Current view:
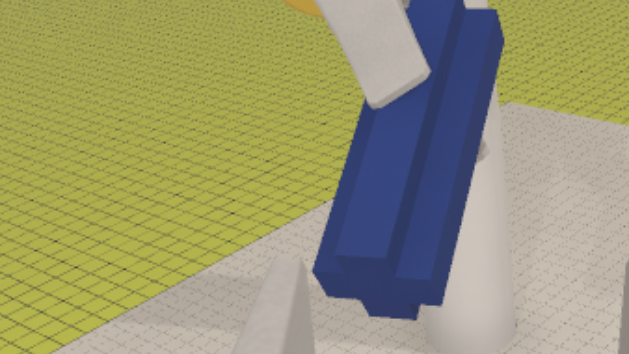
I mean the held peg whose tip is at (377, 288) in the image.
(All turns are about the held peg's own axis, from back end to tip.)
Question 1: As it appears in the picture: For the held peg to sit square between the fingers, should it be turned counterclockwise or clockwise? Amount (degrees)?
Counterclockwise, 15°
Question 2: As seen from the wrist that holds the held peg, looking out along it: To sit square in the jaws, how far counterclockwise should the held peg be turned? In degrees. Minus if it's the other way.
-15
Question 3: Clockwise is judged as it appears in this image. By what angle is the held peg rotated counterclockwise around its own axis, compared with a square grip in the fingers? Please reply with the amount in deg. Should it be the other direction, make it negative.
-15
